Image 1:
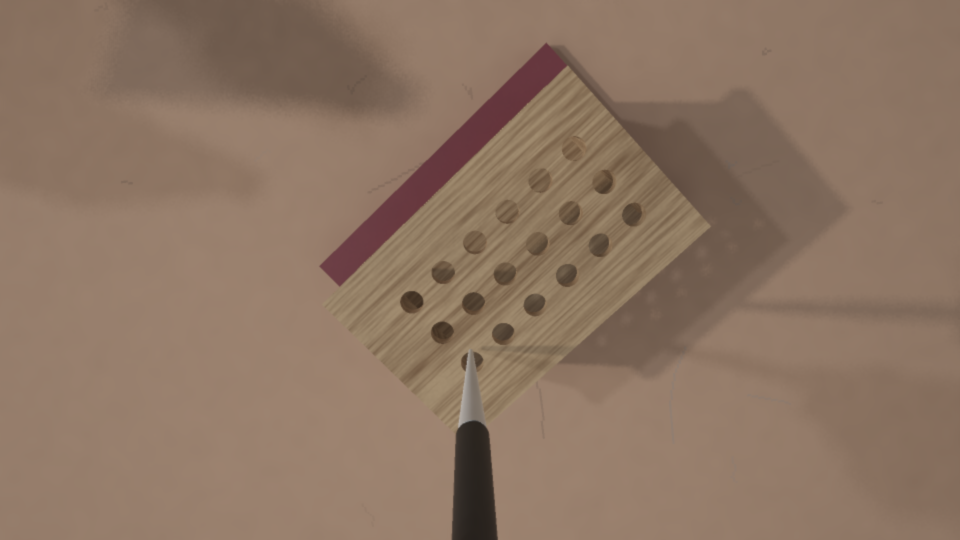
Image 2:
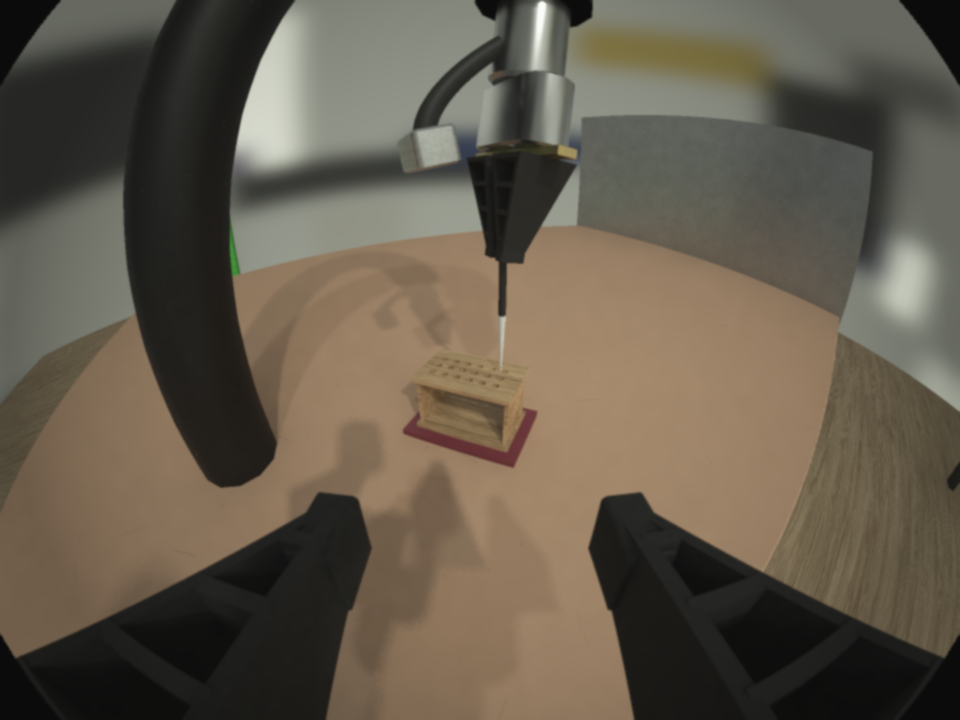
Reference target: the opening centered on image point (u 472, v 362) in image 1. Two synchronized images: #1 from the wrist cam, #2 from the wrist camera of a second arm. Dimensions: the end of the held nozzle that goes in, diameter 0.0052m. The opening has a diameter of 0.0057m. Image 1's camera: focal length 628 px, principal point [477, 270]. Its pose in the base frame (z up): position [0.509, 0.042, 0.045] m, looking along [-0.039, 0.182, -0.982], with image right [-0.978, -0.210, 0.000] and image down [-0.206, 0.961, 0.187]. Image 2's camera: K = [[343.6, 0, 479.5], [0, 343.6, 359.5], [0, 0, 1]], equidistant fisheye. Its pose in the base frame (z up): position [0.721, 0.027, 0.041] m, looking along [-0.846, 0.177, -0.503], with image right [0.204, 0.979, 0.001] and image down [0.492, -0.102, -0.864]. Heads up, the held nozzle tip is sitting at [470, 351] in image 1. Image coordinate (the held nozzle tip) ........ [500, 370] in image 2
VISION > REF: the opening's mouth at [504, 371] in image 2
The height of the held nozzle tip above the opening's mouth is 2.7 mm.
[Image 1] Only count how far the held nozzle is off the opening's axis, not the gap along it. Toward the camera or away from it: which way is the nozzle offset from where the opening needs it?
Toward
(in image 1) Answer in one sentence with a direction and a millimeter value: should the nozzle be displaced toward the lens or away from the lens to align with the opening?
It should be displaced 3.8 mm away from the lens.
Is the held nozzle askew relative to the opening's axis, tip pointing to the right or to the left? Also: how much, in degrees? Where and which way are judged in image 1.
1° left
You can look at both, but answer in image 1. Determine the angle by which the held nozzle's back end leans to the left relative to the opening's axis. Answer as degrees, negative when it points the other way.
-1
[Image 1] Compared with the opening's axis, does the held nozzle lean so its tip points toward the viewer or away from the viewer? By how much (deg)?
0°
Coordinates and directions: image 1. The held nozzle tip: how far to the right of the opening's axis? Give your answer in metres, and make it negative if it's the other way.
-0.0005
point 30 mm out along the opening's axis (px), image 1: [471, 411]
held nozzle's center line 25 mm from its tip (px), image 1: [471, 389]
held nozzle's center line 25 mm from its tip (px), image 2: [501, 341]
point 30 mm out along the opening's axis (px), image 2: [506, 337]
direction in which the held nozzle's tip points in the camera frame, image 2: [0.01, 0.87, 0.49]
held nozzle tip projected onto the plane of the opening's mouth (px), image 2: [500, 373]
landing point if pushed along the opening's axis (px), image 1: [470, 347]
